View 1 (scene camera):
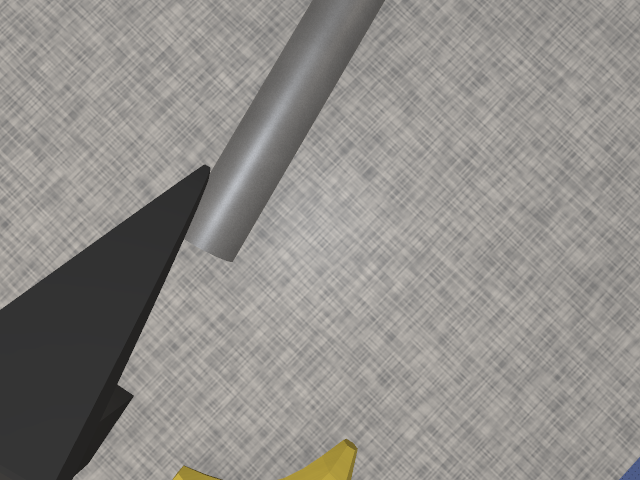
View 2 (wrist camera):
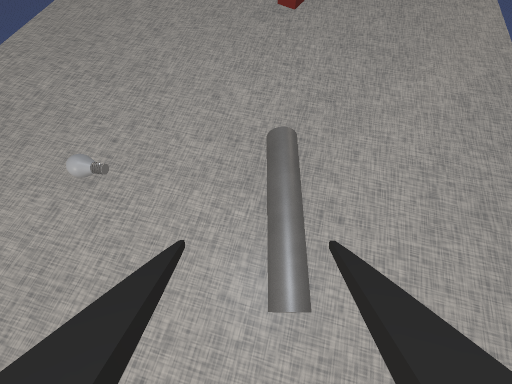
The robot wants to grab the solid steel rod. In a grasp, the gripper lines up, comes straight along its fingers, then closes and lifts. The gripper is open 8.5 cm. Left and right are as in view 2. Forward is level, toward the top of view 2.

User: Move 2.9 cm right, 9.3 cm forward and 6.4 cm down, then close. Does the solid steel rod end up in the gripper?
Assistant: No
